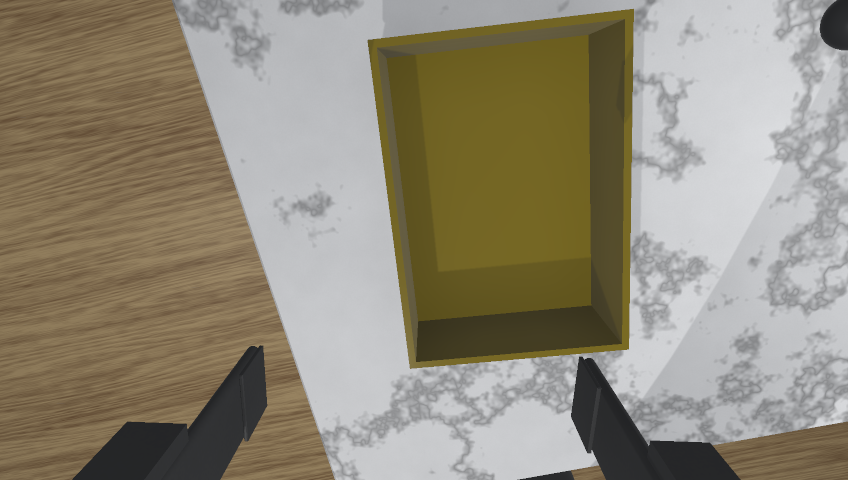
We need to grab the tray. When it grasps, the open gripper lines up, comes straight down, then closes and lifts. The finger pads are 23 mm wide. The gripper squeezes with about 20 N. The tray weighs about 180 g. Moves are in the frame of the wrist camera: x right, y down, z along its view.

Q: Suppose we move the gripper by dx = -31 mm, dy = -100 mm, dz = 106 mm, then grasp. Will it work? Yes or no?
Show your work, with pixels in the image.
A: Open fingertips: (273, 143) and (459, 149)
Their height above the table: 31 mm
Way in: clear.
The fingers overlap it by 25 mm from their tips.
Width at the pads: 7 mm
Once gripped, the pads press on it head-on.
Weight: about 180 g
Center of mass: (499, 195), 71 mm horizontally from the middle of where it's gripped
The pads can hold that.
Answer: Yes
